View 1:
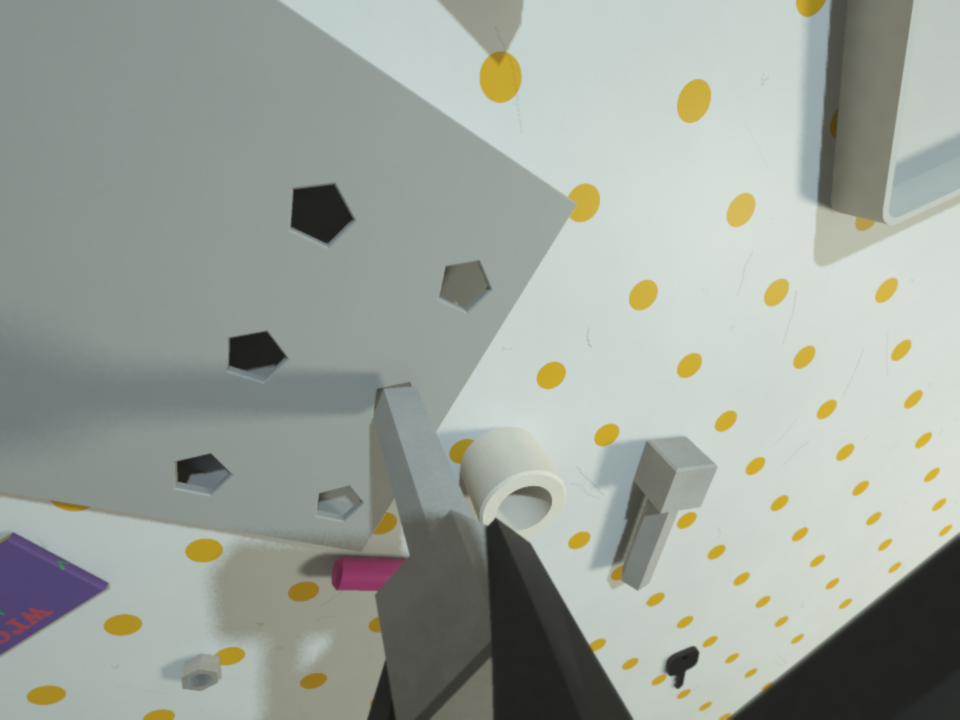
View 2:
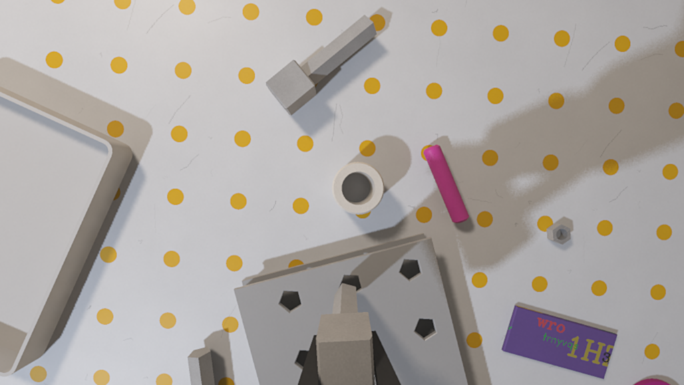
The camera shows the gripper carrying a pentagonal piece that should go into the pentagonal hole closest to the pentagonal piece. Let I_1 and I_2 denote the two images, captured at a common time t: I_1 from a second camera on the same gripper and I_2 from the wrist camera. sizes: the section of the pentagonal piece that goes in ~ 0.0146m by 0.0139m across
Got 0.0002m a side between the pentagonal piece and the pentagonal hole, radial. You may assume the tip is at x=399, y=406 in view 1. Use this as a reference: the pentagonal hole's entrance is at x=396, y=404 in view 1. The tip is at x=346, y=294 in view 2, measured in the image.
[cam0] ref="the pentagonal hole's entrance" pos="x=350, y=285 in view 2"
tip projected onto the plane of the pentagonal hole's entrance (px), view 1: x=395, y=391
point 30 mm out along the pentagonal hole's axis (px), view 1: x=413, y=469
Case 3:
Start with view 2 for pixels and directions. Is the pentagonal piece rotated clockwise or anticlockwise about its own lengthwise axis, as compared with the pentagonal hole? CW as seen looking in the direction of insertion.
clockwise
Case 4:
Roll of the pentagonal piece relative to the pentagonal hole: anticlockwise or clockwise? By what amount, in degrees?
11 deg clockwise
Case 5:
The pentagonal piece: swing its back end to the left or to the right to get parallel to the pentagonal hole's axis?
right
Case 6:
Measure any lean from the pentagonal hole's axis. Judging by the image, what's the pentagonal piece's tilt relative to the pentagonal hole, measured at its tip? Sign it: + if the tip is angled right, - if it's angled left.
2°
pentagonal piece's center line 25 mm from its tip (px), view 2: x=346, y=309
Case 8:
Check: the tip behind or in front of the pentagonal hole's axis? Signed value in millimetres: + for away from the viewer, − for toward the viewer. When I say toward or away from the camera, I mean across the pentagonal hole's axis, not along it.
2.9
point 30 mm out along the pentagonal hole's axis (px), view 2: x=353, y=302
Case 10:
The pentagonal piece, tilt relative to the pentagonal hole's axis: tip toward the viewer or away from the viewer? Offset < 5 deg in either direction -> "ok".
ok
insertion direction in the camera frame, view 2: [-0.02, -0.03, 1.00]
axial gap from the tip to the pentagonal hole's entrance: 8.2 mm
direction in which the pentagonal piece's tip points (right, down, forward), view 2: [0.02, -0.01, 1.00]
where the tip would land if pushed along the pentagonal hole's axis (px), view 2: x=346, y=290
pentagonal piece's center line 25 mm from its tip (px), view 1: x=418, y=461
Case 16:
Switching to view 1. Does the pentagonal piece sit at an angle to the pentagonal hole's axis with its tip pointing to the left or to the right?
left
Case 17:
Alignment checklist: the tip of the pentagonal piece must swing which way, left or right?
right
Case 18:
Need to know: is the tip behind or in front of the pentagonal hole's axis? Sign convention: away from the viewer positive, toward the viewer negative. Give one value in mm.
-4.5
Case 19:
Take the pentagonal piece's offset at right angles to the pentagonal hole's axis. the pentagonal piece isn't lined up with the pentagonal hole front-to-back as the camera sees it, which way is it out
forward, toward the camera
